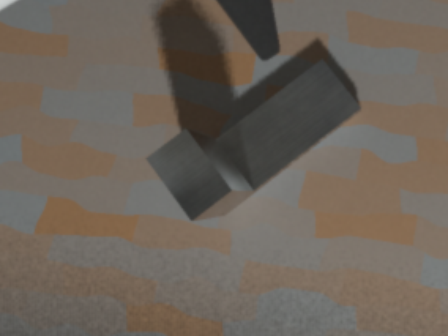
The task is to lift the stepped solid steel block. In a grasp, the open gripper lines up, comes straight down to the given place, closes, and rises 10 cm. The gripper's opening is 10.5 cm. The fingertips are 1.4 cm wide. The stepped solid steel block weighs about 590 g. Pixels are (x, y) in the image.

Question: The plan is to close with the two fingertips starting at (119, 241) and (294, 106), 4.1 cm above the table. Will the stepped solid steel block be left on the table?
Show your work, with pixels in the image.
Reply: Way in: clear.
The fingers overlap it by 2.1 cm from their tips.
Width at the pads: 2.1 cm
Once gripped, the pads press on it head-on.
Weight: about 590 g
Center of mass: (239, 156), 1.7 cm horizontally from the middle of where it's gripped
The pads can hold that.
Answer: No
